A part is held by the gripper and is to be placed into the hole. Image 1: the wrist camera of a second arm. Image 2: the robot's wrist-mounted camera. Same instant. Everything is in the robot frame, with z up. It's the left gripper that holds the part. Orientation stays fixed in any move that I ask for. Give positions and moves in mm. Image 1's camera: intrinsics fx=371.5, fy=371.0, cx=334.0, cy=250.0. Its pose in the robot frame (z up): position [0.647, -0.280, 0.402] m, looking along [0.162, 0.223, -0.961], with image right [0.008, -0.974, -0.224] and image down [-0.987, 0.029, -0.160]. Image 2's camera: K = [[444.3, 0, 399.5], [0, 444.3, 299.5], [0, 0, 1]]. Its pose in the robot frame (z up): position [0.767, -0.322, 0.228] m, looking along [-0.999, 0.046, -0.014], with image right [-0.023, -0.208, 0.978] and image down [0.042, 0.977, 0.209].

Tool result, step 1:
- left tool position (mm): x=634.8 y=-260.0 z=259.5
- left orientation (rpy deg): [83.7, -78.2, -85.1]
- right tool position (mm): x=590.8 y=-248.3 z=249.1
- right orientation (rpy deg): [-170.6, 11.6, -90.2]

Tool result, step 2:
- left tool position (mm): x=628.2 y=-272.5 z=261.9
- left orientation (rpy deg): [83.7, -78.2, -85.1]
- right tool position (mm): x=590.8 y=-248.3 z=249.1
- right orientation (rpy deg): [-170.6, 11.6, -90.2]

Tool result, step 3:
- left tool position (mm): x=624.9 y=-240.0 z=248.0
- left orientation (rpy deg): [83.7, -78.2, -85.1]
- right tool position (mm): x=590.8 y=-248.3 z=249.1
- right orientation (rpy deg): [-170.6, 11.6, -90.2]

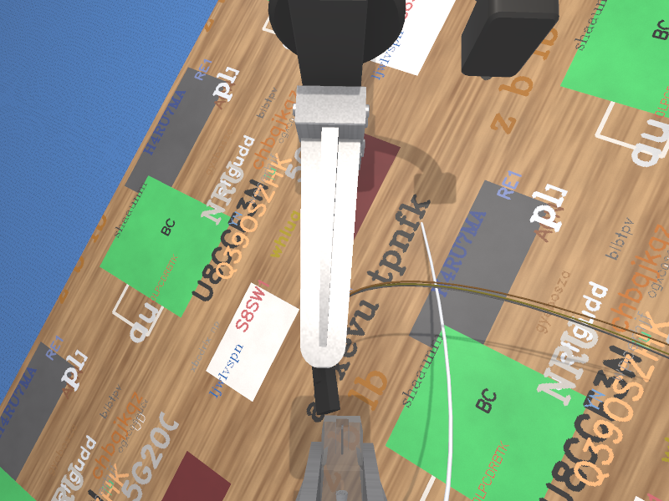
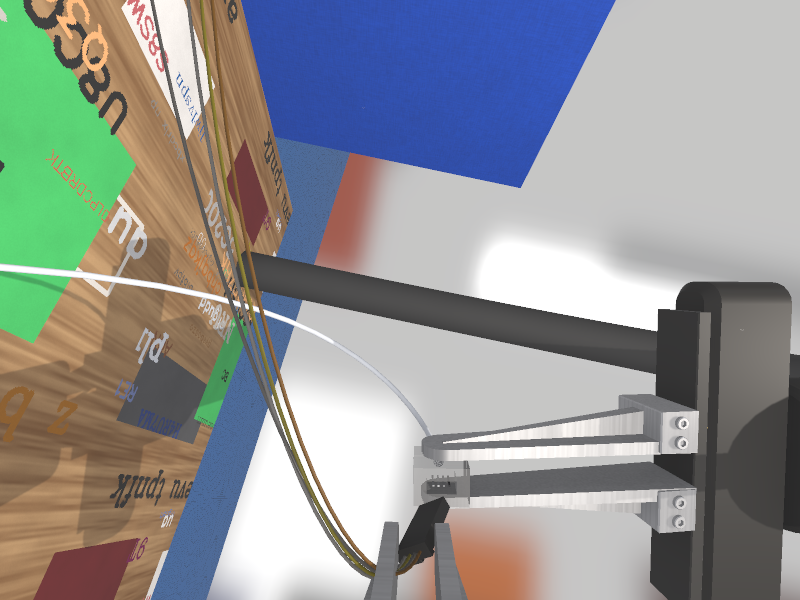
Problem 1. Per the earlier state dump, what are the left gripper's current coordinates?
x=624.9 y=-240.0 z=248.0
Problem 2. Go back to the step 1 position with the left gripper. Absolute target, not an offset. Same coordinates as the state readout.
x=634.8 y=-260.0 z=259.5
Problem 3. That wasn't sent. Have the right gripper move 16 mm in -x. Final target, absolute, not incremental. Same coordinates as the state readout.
x=574.8 y=-248.3 z=249.1
